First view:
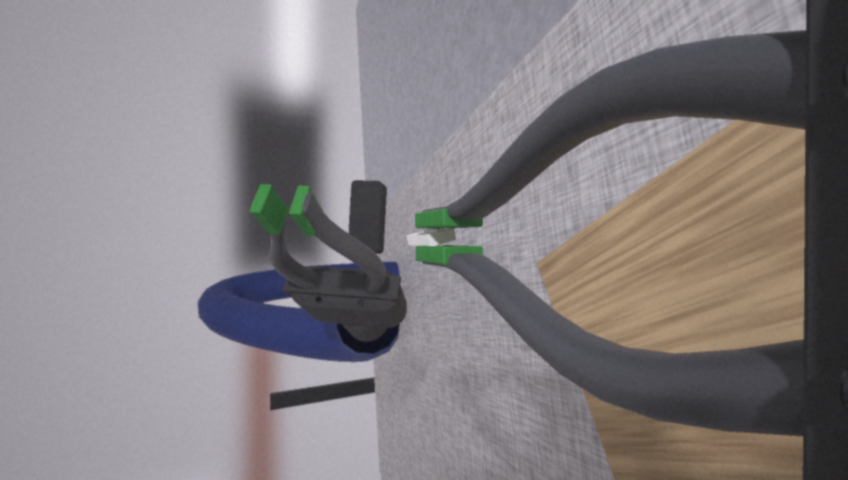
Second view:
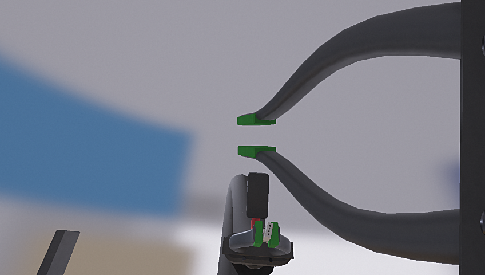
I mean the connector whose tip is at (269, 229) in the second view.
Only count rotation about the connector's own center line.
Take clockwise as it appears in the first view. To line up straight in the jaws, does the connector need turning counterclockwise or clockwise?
Clockwise
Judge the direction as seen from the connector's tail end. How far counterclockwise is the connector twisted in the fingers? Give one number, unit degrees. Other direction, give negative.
12.6
